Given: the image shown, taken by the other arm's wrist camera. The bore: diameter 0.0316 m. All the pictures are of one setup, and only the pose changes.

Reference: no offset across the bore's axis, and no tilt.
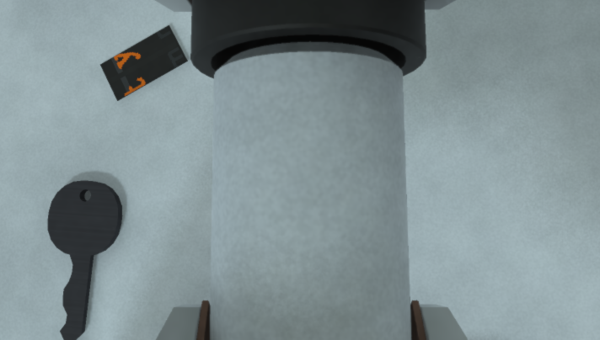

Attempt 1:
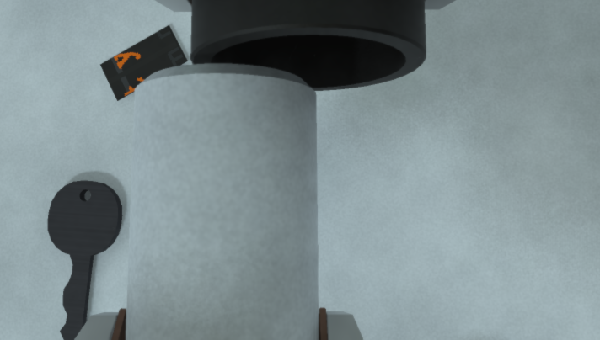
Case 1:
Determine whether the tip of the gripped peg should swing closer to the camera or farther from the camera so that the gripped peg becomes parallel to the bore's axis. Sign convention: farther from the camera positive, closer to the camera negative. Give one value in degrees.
0

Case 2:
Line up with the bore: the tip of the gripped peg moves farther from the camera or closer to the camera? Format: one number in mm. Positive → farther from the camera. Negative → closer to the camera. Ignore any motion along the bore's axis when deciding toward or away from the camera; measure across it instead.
-4.4

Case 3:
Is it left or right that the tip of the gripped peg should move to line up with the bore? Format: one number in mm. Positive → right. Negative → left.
13.4

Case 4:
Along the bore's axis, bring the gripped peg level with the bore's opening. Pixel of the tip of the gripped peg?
(227,72)

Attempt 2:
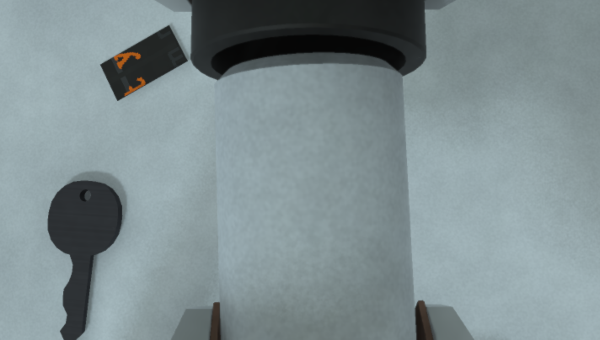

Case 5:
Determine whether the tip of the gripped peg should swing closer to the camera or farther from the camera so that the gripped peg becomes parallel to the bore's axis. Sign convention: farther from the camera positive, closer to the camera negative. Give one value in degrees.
3

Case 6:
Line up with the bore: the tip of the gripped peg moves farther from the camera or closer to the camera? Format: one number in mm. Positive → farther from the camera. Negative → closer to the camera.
0.0

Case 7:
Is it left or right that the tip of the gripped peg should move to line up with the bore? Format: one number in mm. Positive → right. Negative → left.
0.1

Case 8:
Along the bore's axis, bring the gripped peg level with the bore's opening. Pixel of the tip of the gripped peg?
(307,66)

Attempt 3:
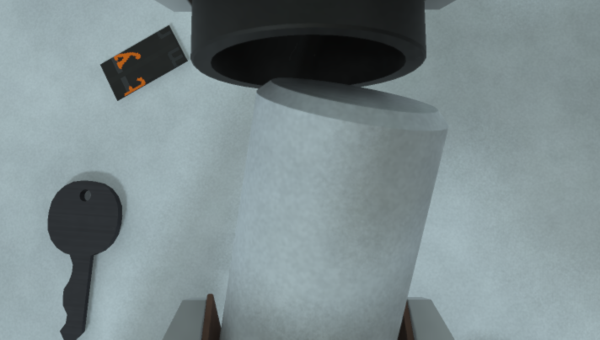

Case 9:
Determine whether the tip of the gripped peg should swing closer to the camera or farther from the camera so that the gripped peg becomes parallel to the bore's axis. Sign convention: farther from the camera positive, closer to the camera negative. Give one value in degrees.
19

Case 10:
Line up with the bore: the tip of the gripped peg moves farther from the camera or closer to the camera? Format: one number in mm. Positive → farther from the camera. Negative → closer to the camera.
1.7

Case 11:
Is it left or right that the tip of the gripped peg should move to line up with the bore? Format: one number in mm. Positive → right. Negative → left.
-7.3

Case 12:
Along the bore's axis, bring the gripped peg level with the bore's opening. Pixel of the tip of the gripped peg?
(352,62)

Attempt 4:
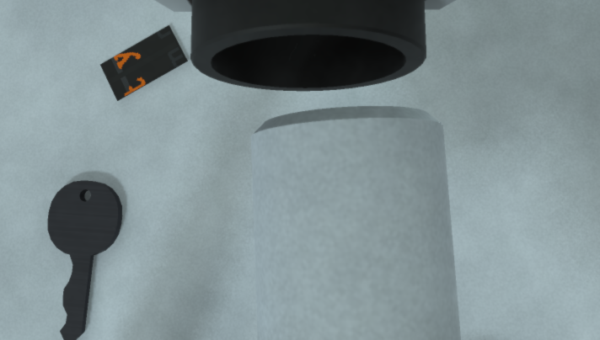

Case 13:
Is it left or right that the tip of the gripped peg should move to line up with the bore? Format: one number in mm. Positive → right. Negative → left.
-5.9

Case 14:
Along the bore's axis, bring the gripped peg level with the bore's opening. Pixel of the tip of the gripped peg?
(343,66)

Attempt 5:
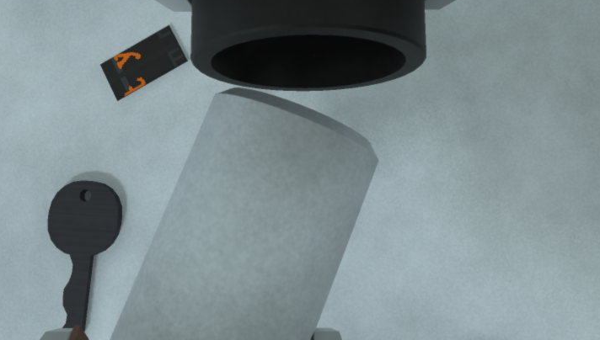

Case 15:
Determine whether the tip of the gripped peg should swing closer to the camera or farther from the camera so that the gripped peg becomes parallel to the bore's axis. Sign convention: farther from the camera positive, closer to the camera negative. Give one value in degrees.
-1

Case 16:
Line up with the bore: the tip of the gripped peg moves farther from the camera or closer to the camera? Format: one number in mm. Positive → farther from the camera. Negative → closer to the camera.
-6.0

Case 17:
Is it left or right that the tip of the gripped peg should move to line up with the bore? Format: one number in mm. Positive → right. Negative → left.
1.4

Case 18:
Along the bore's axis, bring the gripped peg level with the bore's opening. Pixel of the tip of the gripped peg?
(299,75)

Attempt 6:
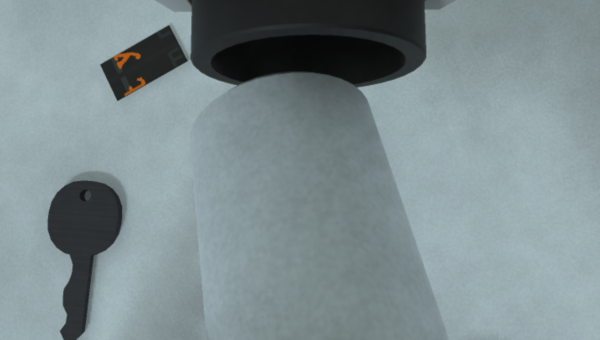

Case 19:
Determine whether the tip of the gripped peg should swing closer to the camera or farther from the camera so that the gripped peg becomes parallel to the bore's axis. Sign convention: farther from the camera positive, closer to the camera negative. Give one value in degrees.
-26

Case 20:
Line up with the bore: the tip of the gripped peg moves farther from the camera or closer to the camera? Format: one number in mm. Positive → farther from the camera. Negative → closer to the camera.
-3.8

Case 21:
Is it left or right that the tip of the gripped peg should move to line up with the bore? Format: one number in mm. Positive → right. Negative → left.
4.7

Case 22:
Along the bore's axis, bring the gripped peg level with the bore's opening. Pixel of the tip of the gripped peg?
(279,72)

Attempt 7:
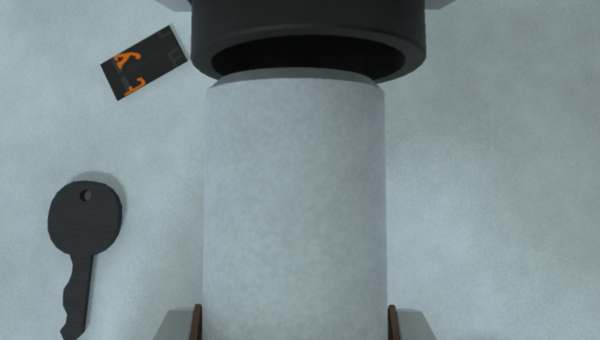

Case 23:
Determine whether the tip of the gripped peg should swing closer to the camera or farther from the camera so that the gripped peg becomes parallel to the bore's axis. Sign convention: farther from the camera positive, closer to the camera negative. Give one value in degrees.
3

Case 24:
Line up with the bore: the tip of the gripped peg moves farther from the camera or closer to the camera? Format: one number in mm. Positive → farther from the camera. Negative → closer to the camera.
-4.3

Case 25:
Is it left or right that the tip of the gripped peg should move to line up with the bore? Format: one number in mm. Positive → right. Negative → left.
2.2

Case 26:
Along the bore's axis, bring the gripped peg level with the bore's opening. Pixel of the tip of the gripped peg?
(294,73)
